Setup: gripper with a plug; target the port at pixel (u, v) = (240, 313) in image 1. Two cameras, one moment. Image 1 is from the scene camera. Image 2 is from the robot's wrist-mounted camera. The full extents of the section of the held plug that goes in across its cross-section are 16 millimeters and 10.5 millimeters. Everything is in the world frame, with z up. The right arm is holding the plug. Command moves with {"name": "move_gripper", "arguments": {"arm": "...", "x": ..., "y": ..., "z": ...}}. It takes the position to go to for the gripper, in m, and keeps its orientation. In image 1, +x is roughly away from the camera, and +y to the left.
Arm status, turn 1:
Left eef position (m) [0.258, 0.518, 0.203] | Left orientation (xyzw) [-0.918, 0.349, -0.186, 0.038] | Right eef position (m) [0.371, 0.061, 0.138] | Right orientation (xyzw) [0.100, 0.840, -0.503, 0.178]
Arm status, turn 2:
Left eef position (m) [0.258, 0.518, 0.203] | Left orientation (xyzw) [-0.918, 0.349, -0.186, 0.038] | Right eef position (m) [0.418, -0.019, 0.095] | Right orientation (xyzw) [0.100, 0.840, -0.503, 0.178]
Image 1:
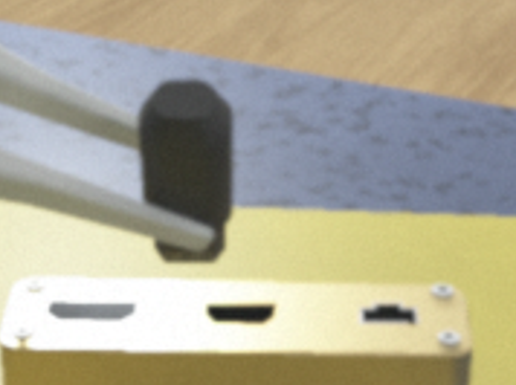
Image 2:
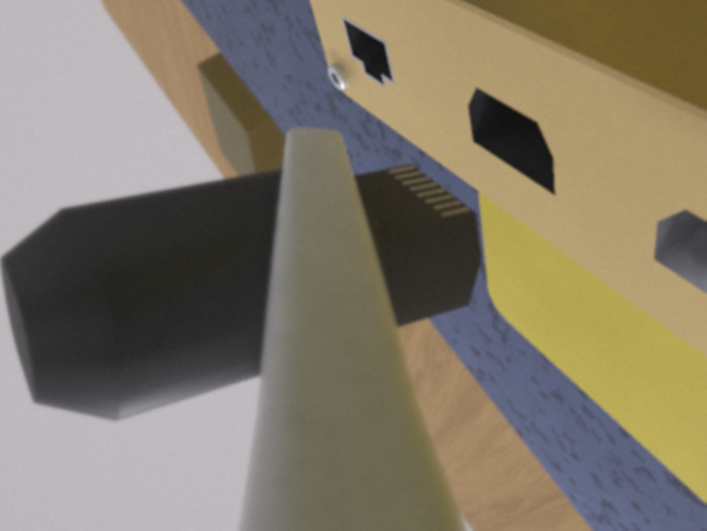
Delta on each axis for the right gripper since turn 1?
[0.047, -0.080, -0.043]

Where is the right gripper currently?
[0.418, -0.019, 0.095]
